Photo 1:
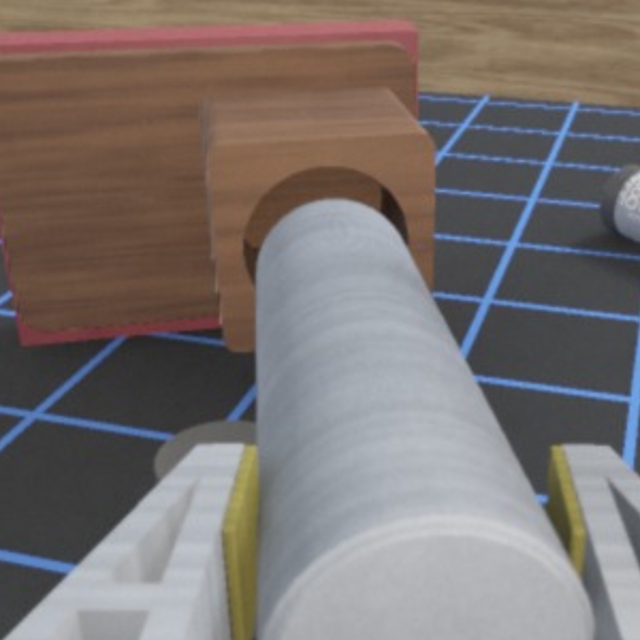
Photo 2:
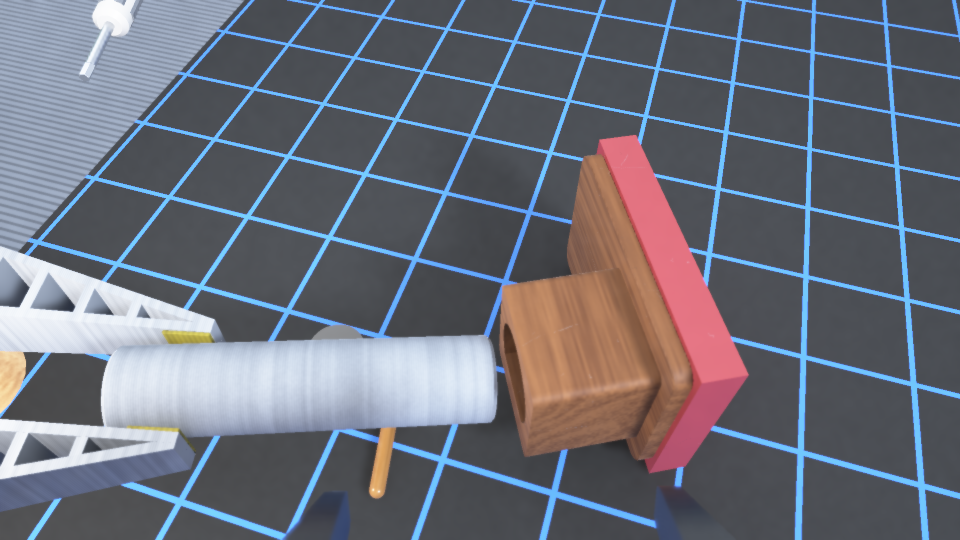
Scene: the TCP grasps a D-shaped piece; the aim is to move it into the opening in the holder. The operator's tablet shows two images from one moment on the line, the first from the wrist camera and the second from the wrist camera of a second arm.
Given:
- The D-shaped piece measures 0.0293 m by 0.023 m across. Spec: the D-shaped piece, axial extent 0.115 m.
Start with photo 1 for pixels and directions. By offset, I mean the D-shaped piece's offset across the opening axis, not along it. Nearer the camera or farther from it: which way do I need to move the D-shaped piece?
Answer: Nearer the camera.
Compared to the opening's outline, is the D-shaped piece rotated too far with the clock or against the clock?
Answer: against
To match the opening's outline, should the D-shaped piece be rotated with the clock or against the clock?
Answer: with
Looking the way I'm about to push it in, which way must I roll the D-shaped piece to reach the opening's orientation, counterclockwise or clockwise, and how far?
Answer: Clockwise, 28°.
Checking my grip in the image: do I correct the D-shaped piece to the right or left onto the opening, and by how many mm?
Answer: Right, 1 mm
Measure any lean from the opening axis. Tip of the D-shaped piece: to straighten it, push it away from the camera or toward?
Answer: Toward
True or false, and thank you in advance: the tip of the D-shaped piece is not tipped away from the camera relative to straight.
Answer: False
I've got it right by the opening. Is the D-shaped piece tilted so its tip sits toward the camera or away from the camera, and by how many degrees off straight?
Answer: Tip away from the camera, 8°
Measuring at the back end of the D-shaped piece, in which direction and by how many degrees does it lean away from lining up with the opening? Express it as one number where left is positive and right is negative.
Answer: +2°
